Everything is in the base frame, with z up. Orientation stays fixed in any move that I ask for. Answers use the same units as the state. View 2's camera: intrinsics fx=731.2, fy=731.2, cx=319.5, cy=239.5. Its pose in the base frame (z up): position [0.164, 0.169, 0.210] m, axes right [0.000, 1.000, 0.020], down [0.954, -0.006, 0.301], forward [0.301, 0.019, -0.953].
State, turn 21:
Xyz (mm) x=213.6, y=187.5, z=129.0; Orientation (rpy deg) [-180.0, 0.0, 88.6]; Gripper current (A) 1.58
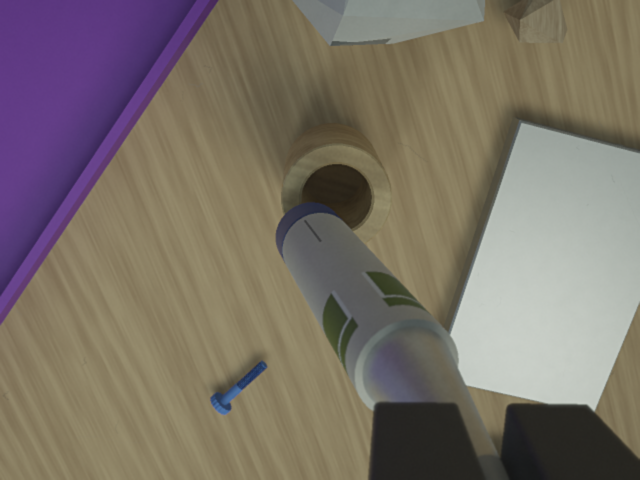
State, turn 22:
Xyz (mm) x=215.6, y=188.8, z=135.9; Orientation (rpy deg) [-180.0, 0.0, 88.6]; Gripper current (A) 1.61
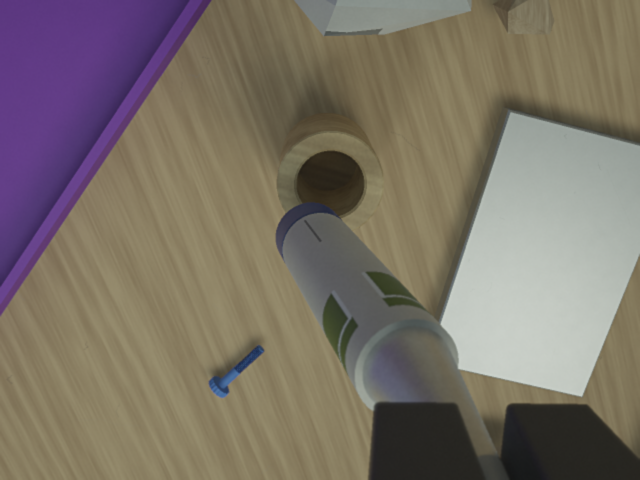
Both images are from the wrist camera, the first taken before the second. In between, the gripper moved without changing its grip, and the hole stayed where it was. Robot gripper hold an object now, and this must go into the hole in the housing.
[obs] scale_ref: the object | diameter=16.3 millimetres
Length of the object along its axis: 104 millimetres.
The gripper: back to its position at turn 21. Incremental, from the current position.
x=-2.0, y=-1.3, z=-6.9
